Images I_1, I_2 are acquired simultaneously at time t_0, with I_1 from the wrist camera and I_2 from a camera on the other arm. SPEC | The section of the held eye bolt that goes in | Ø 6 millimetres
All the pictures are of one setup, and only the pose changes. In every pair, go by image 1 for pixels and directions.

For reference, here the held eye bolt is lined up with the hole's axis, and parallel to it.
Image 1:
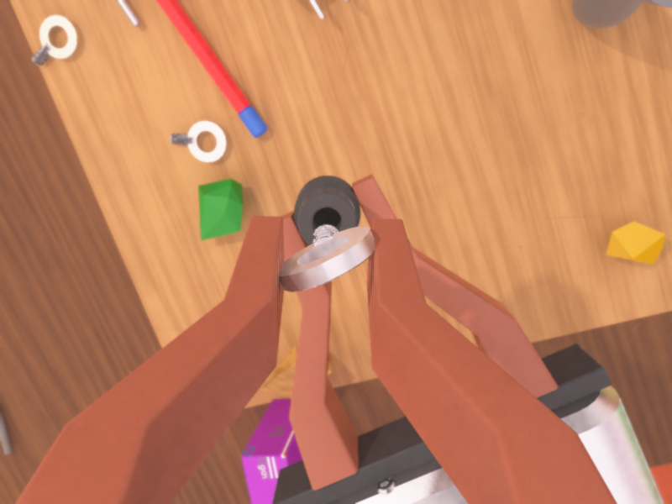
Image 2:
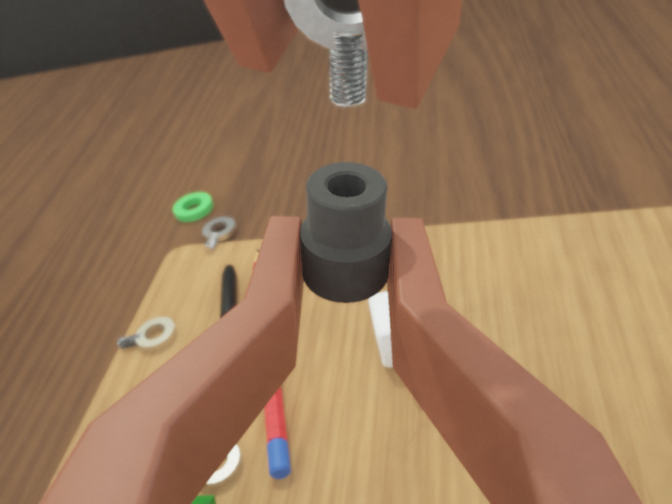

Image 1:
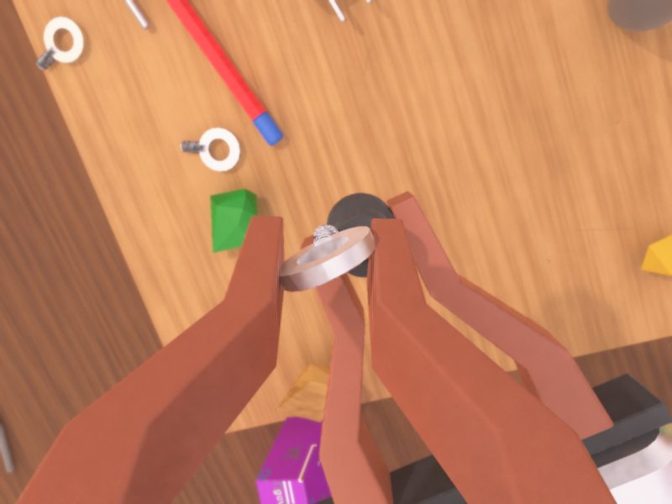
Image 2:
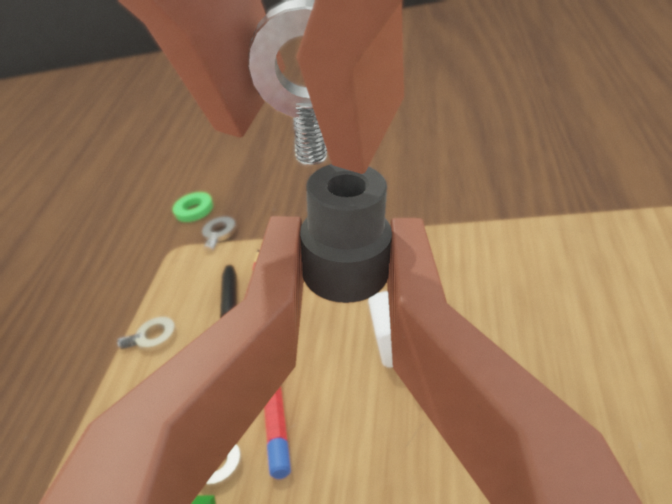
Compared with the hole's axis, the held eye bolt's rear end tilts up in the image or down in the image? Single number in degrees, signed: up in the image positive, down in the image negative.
0

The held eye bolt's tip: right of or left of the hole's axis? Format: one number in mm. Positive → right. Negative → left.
-9
